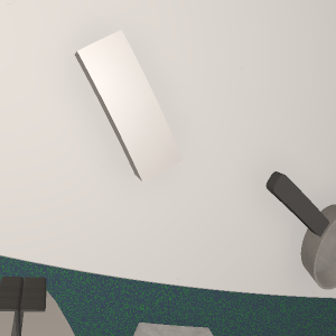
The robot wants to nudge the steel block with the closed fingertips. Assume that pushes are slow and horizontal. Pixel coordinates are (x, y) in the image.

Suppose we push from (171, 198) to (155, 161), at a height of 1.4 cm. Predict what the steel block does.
It slides along with almost no turn.
